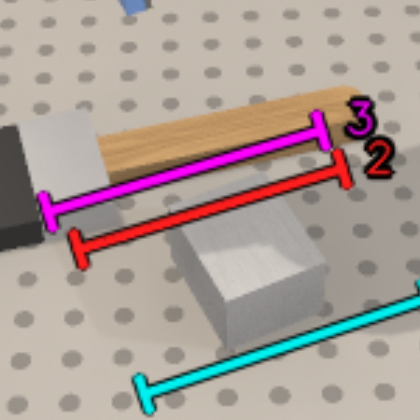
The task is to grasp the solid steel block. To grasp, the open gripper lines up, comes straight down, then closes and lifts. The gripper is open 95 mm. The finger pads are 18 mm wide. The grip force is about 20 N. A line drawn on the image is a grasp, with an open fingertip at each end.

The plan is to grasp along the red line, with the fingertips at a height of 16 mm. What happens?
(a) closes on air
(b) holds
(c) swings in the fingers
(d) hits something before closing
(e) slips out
b
